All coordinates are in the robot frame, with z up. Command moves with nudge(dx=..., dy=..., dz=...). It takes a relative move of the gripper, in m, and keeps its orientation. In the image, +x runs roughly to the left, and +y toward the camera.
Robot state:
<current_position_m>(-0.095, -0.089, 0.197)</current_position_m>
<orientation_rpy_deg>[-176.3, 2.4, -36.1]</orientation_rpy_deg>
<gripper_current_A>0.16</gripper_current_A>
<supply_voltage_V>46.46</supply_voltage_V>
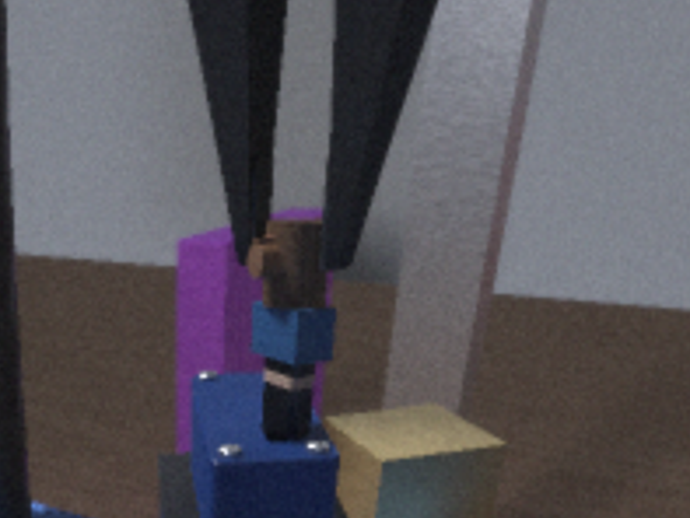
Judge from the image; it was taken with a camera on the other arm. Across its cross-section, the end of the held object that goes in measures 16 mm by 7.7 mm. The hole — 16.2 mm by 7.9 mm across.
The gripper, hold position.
nudge(dx=0.000, dy=0.000, dz=0.000)

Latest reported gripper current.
0.16 A
